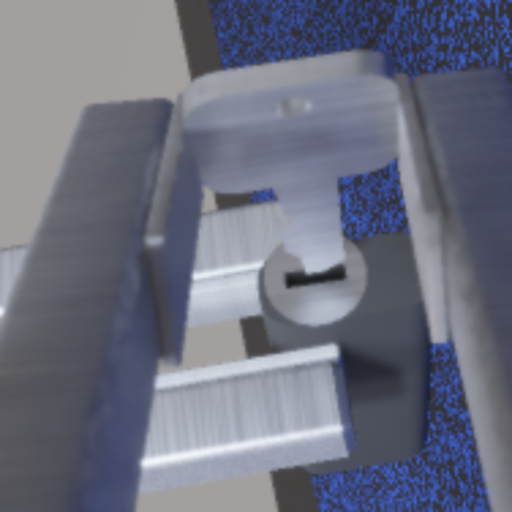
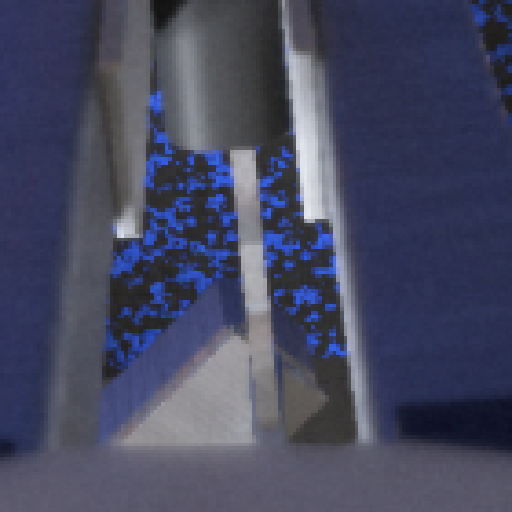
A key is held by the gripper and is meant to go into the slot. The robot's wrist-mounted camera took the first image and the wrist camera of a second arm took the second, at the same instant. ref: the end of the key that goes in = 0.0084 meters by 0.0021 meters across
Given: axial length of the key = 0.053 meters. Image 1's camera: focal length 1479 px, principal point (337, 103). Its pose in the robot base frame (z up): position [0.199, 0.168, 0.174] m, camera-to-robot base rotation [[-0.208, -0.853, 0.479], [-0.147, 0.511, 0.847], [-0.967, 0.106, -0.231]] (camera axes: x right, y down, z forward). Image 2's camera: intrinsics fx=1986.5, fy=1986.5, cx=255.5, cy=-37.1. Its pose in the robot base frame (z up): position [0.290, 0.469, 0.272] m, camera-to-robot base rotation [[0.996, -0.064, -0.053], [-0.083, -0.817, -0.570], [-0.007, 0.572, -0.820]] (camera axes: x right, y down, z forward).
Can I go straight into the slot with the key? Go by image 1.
Yes. It's lined up and straight, so push it straight in.
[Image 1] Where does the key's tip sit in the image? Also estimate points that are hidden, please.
(313, 265)
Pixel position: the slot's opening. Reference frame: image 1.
(315, 276)
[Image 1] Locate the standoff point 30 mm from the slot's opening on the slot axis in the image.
(302, 183)
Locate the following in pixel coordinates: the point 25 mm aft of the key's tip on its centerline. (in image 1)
(302, 186)
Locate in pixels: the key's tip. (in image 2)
(241, 143)
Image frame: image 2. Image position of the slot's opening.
(238, 105)
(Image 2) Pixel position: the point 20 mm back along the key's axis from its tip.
(260, 326)
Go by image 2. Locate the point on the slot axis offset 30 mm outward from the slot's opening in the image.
(264, 378)
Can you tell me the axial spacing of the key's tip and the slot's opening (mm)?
4 mm
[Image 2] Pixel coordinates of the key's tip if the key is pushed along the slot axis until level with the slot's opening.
(238, 105)
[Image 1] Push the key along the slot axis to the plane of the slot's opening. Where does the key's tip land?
(315, 276)
